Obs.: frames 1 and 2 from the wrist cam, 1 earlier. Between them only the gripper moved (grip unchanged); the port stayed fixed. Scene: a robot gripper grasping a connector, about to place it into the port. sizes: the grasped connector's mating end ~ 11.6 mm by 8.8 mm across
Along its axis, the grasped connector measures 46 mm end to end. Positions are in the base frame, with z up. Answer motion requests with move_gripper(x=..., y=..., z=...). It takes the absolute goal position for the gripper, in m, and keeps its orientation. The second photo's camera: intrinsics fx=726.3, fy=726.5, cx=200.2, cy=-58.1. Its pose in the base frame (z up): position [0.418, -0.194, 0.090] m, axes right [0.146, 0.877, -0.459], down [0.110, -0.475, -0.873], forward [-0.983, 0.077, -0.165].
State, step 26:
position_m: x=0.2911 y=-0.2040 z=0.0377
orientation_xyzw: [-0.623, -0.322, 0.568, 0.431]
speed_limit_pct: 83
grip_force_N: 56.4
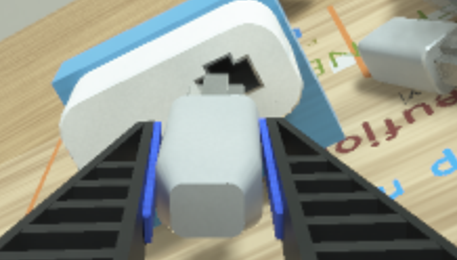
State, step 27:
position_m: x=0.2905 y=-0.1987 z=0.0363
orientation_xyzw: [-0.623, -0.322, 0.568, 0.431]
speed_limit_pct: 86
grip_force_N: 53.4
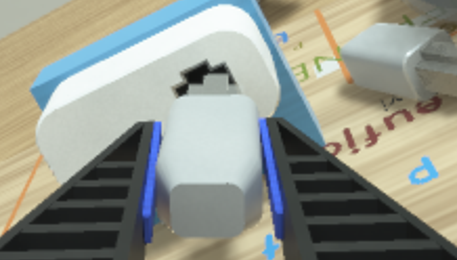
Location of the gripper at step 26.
x=0.2911 y=-0.2040 z=0.0377
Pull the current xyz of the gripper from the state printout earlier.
x=0.2905 y=-0.1987 z=0.0363
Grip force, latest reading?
53.4 N
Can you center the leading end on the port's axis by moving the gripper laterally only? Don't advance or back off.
move_gripper(x=0.2901, y=-0.2011, z=0.0366)
